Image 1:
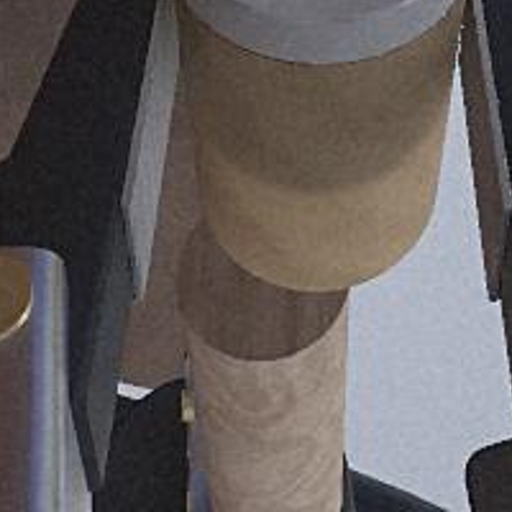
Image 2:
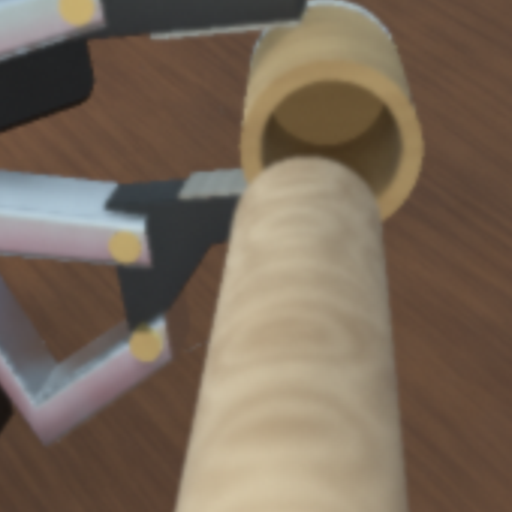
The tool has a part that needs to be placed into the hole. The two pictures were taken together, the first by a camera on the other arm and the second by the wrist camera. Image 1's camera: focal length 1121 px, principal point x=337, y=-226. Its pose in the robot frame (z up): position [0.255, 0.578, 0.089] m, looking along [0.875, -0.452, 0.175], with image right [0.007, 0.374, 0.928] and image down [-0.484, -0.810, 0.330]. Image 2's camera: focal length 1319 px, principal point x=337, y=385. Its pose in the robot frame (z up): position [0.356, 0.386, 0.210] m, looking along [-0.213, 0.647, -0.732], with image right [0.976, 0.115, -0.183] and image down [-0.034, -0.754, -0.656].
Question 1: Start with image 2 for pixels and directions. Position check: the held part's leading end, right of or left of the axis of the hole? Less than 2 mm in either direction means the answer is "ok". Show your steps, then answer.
Tip at x=308, y=228, hole at x=331, y=151
Gap along the axis ≈ 11.4 mm
Pushed straight in, it lands at x=307, y=194
Its miss has a component of 26.4 px left
Scale that way ≈ 8.61 px/mm
Offset = 26.4 / 8.61 = 3.1 mm
Final answer: Left

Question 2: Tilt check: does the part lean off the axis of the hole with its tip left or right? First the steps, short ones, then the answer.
Tip at x=308, y=228
50 mm back along its center line: x=295, y=459
If it were straight, that would be at x=313, y=459
The difference has a component of 17.5 px left
At about 13.22 px/mm, that's 17.5 / 13.22 = 1.3 mm
Its tail end leans asin(1.3 / 50) = 1° that way, so its tip points right
Final answer: Right

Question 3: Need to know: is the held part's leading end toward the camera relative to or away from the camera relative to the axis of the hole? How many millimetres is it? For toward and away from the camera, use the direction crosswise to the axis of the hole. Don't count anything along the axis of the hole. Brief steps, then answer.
Image 2: tip at x=308, y=228, hole at x=331, y=151
Image 1: tip at x=263, y=271, hole at x=317, y=171
Let g be the gap along the axis, d the offset away from image 2's camera, and s the offset to the right in image 2
s ≈ -3.1 mm
In image 2 it looks 8.1 mm out along the axis: 0.29 g + 0.96 d + 0.03 s = 8.1
In image 1 it looks 8.6 mm out along the axis: 0.5 g + 0.06 d - 0.86 s = 8.6
Solving: g = 11.3 mm, d = 5.1 mm
Final answer: Away, 5.1 mm

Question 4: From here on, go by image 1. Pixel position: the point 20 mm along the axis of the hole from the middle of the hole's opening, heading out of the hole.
x=316, y=278

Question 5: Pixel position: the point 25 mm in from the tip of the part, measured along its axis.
x=270, y=388

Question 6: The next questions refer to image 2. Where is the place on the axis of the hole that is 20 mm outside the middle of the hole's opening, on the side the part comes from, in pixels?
x=336, y=209

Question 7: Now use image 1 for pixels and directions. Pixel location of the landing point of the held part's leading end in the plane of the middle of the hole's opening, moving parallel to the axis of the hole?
x=260, y=208

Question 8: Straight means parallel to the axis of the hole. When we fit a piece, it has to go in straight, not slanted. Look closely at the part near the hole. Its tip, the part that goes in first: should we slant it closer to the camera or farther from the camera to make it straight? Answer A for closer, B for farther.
A

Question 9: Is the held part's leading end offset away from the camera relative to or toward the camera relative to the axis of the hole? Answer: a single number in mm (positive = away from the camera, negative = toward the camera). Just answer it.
-3.2
